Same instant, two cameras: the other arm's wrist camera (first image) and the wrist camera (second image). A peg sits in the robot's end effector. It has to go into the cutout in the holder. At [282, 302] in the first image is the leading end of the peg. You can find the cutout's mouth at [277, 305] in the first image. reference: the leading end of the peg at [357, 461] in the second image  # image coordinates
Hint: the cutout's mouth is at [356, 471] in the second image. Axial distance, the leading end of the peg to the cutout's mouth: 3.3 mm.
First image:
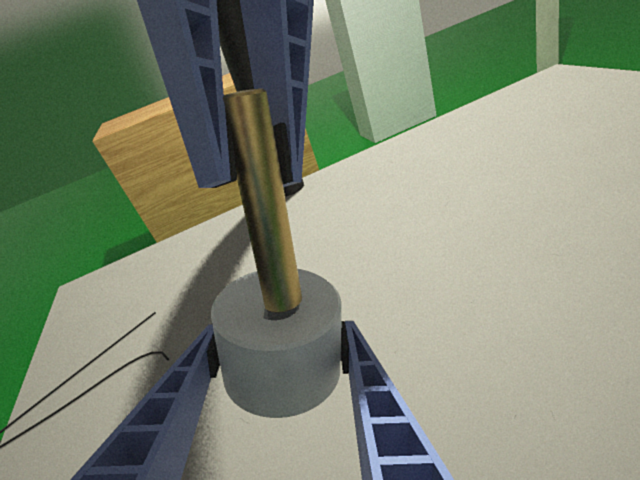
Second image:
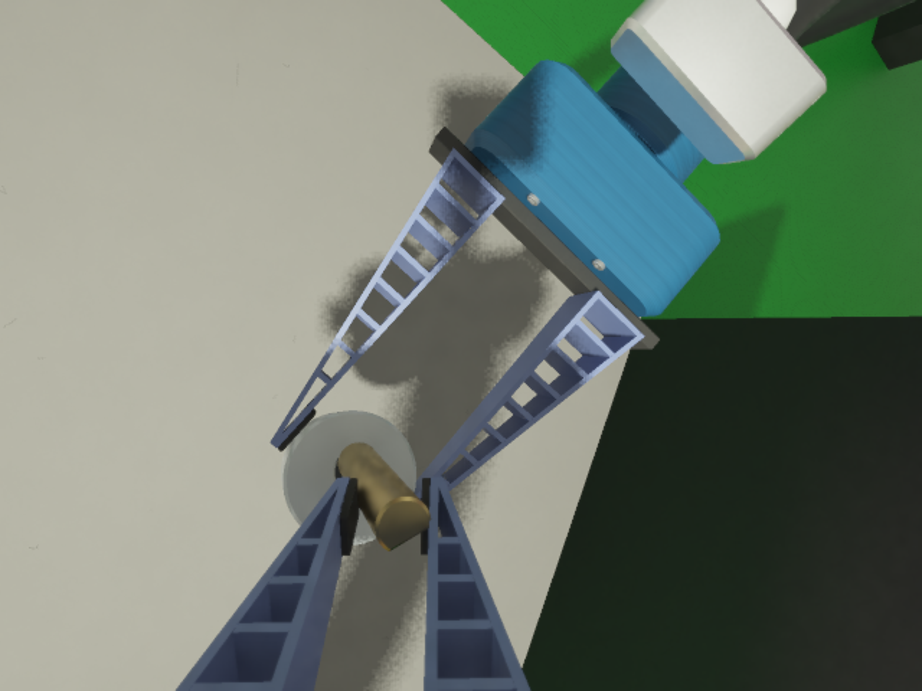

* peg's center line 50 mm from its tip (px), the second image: [389, 505]
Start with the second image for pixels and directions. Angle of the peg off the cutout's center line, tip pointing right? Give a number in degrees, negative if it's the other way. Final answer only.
-1
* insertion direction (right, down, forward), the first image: [0.01, 0.87, 0.49]
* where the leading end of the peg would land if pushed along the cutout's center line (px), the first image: [283, 310]
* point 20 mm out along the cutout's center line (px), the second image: [365, 477]
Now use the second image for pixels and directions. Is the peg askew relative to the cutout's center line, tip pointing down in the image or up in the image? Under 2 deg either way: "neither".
up
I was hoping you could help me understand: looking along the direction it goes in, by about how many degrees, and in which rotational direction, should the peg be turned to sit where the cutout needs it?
22° counterclockwise
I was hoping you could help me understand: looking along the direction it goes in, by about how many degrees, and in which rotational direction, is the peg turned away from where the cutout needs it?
22° clockwise
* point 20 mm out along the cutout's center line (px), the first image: [272, 255]
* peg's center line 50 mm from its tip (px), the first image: [253, 151]
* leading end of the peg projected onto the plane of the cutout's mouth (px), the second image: [356, 460]
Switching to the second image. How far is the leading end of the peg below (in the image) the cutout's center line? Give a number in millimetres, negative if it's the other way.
-3.6
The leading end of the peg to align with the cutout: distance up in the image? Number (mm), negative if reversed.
-3.6
